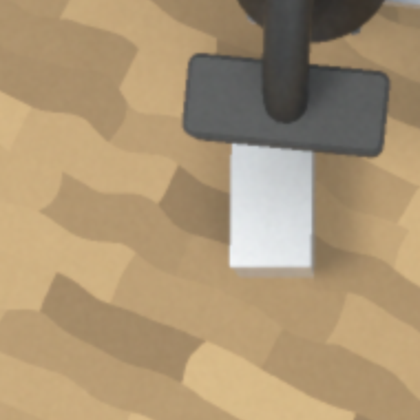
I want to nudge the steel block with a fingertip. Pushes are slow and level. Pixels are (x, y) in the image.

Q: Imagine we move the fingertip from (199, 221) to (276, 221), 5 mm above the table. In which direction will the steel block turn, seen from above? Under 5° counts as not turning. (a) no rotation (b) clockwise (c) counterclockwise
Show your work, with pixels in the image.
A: In the image, it goes mostly right.
The center of mass is at (274, 183). Projected to the push's height, it's at (277, 190).
The push's line passes below the center of mass.
Pushing right, below the center of mass, turns it counterclockwise.
Answer: c
